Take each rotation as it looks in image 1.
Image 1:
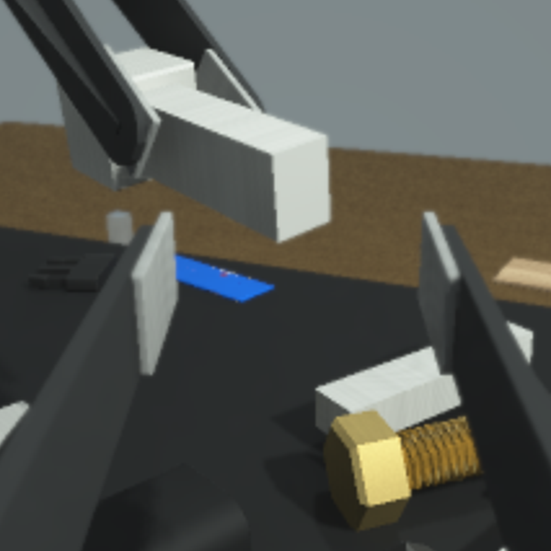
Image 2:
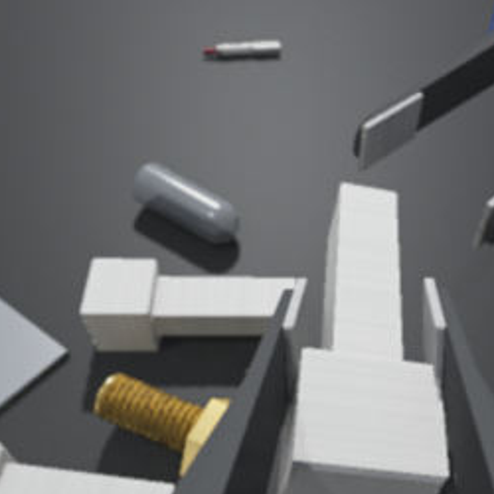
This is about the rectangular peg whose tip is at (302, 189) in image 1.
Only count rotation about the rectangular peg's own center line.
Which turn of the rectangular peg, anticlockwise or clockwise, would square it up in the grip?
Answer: clockwise

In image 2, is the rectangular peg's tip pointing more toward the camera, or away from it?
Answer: away
